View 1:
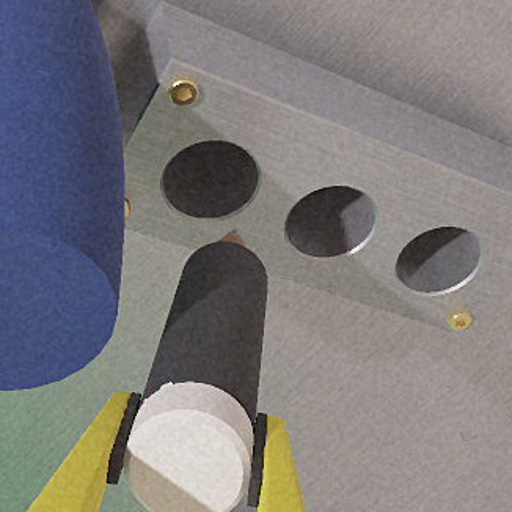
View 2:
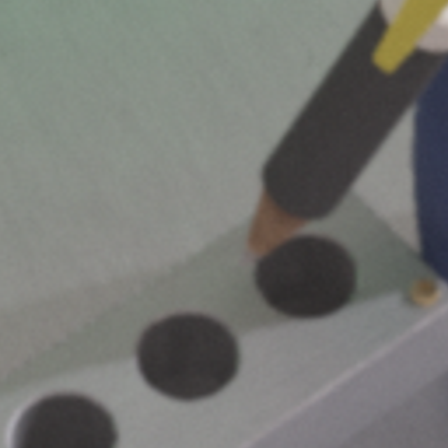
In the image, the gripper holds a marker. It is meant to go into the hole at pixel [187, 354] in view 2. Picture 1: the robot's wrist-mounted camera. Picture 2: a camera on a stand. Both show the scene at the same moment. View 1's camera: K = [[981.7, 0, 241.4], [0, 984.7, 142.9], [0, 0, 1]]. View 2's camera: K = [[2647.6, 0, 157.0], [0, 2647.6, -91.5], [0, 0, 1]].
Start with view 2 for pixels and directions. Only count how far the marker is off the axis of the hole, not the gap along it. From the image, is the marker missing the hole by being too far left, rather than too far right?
No
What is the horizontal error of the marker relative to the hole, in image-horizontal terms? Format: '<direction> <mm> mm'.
right 12 mm
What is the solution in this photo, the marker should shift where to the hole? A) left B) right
A
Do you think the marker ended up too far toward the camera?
No
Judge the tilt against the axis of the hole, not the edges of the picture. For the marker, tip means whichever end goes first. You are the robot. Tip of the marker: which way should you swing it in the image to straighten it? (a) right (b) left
a
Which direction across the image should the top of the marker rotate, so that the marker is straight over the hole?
Left
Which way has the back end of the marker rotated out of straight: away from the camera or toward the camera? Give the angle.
Away from the camera, 2°
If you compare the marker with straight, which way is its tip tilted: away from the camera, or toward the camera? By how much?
Toward the camera, 2 degrees
